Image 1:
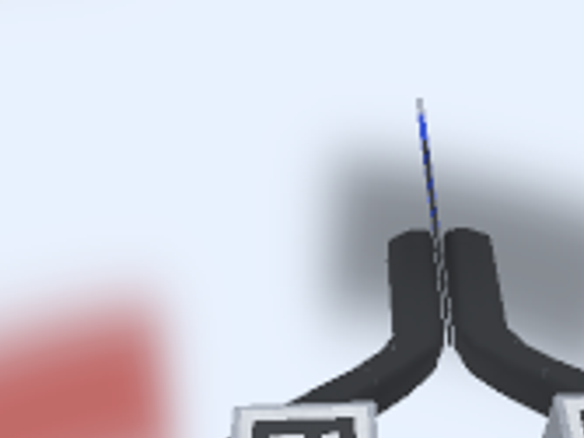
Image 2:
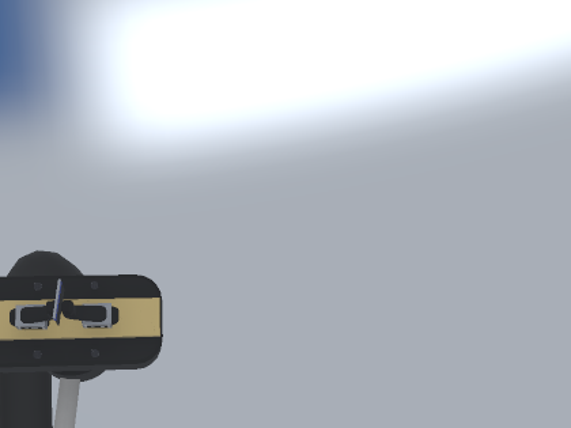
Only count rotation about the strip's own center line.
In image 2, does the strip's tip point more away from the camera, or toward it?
Toward
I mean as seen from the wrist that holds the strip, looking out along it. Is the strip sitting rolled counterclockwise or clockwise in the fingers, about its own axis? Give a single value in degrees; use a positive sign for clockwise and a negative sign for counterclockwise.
-8
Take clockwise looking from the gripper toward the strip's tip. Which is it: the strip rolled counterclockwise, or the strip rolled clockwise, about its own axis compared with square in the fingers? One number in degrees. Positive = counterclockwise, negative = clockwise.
8
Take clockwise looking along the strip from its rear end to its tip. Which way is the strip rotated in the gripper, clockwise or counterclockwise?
Counterclockwise
